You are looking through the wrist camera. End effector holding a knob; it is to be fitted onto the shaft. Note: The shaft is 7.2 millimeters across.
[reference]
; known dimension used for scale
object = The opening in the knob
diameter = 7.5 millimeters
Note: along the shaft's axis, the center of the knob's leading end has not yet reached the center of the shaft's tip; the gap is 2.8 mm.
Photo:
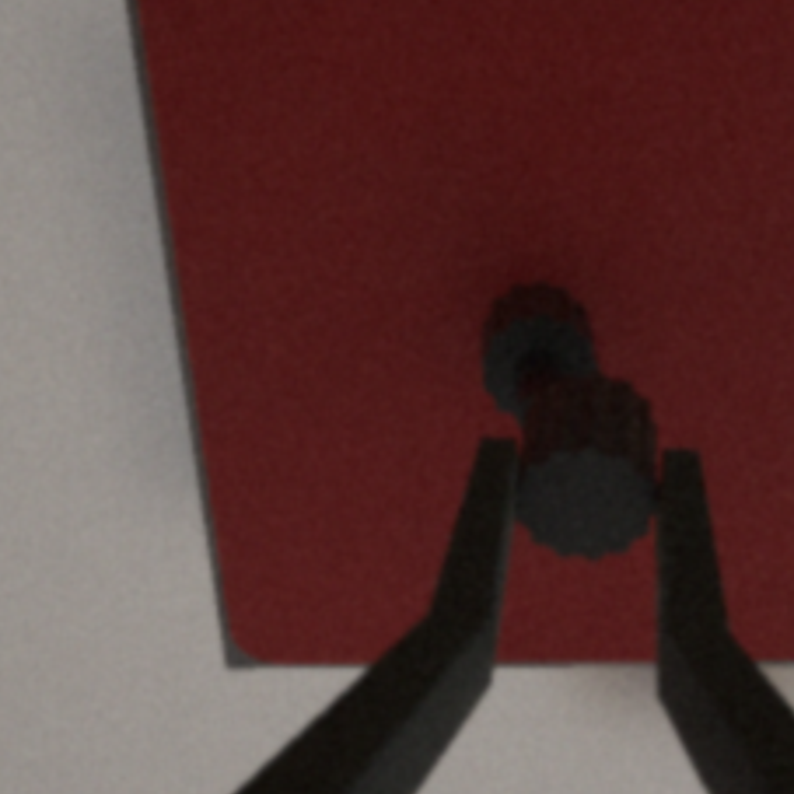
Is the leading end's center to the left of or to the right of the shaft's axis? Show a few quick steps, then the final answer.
Leading end at [590, 427], shaft at [543, 419]
Gap along the axis ≈ 2.8 mm
Pushed straight on, it lands at [588, 418]
Its miss has a component of 45.2 px to the right
Scale that way ≈ 7.72 px/mm
Offset = 45.2 / 7.72 = 5.9 mm
=> Right
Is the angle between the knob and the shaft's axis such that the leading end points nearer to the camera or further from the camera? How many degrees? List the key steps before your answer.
Leading end at [590, 427]
10 mm back along its center line: [587, 475]
If it were straight, that would be at [595, 461]
The difference has a component of 13.8 px further from the camera
At about 7.44 px/mm, that's 13.8 / 7.44 = 1.9 mm
Its back end leans asin(1.9 / 10) = 11° that way, so its leading end points nearer to the camera
=> 11° nearer
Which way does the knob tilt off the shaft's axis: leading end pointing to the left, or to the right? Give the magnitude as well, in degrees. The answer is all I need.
7° right
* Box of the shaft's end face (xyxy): [524, 402, 562, 436]
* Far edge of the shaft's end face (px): [545, 436]
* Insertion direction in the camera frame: [-0.03, -0.49, 0.87]
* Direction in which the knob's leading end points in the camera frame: [0.07, -0.65, 0.76]
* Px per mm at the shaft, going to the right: 7.7
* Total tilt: 13°
